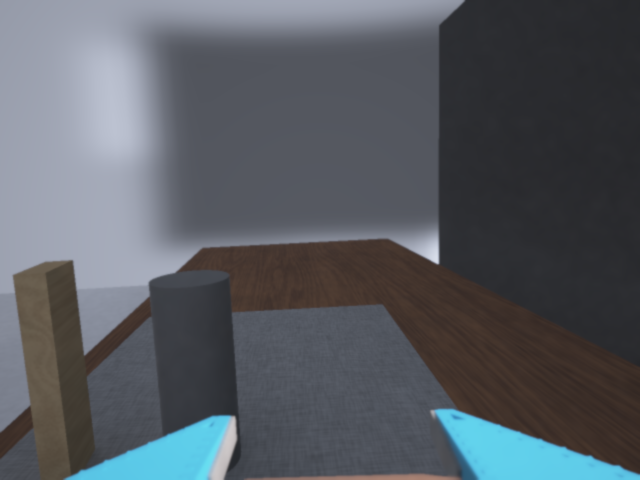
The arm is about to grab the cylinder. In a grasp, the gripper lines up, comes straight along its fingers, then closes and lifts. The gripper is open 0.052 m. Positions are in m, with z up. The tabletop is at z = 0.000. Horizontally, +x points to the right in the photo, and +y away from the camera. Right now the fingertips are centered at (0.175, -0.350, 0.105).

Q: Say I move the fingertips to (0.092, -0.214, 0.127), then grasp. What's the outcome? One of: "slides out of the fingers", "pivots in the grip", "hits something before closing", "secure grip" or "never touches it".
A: never touches it
